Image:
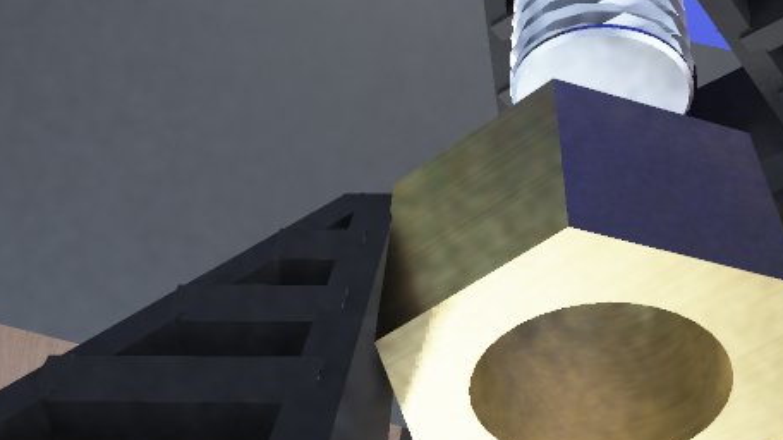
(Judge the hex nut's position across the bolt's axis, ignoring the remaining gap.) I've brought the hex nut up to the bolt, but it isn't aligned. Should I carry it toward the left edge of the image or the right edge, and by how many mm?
The right edge, 2.5 mm

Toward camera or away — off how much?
2.0 mm away from the camera.

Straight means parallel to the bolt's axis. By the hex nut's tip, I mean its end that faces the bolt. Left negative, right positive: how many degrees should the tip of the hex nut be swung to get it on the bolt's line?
4°

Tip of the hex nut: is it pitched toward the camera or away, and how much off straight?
Away, 9°

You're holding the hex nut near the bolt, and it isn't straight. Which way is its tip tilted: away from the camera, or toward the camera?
away
